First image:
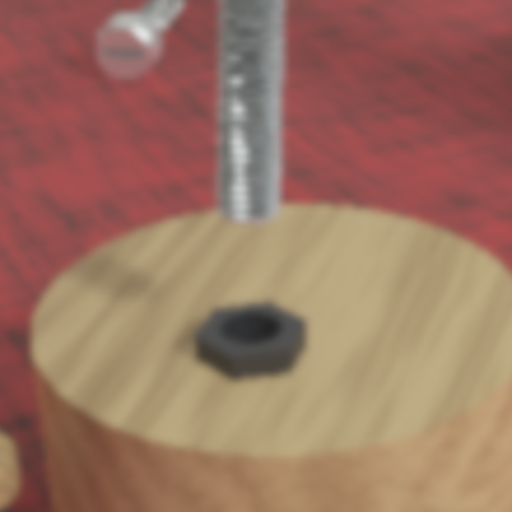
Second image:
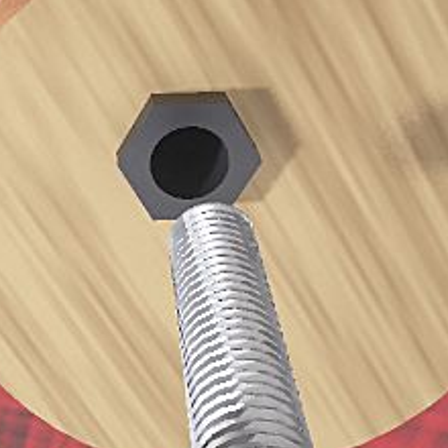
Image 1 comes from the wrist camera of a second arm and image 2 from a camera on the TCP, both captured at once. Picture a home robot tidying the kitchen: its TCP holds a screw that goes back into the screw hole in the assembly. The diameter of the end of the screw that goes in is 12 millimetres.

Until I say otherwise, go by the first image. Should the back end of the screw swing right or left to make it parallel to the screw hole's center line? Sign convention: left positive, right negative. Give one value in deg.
+3

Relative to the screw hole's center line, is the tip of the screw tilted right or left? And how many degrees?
3 degrees left

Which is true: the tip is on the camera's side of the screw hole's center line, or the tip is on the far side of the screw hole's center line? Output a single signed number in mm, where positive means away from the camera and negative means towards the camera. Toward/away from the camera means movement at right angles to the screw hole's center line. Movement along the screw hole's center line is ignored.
+1

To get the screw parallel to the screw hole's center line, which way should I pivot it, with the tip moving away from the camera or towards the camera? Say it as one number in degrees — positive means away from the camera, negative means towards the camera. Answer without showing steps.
+2
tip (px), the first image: (248, 212)
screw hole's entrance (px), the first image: (251, 327)
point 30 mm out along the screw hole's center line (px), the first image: (245, 188)
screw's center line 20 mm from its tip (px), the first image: (249, 112)
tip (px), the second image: (211, 238)
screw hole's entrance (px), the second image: (189, 163)
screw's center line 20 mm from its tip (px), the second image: (227, 321)
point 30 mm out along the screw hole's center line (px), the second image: (209, 250)
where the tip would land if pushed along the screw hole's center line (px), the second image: (194, 170)
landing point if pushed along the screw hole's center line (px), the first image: (252, 324)
